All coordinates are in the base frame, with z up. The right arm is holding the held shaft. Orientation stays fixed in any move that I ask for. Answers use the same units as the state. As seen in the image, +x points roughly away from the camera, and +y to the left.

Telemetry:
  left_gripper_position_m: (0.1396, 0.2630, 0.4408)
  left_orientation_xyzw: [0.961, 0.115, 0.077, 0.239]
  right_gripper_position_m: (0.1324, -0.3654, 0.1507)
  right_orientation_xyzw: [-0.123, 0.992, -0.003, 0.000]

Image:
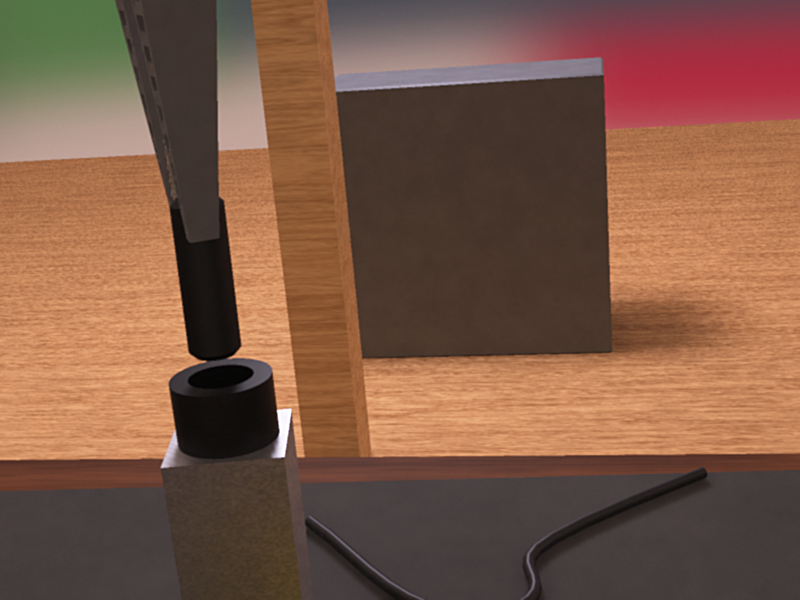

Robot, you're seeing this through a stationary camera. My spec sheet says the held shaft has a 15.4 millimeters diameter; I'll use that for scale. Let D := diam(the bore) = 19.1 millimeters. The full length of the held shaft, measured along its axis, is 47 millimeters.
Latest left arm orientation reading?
[0.961, 0.115, 0.077, 0.239]
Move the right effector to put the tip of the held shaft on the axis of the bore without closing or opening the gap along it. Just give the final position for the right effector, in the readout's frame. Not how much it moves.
(0.1276, -0.3664, 0.1507)
